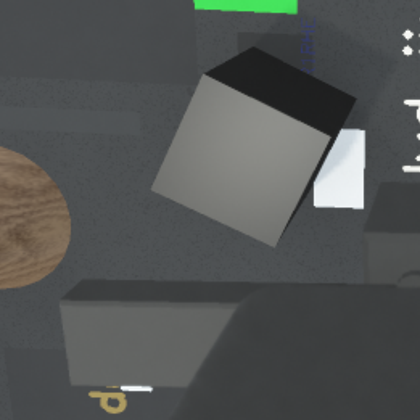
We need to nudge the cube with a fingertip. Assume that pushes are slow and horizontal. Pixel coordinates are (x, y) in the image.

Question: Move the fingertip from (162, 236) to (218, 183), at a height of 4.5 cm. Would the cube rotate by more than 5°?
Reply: No
